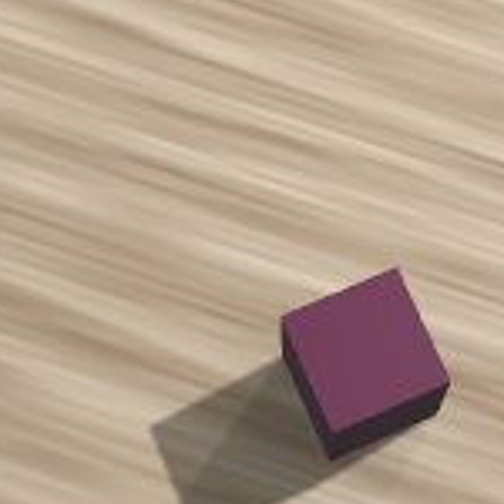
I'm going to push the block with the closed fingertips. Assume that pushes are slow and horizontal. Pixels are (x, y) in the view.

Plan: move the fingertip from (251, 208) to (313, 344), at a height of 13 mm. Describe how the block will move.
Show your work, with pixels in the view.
In the view, it goes mostly down.
The center of mass is at (361, 367). Projected to the push's height, it's at (361, 372).
The push's line passes left of the center of mass.
Pushing down, left of the center of mass, turns it counterclockwise.
Answer: It slides, and turns counterclockwise by about 25° (seen from above).
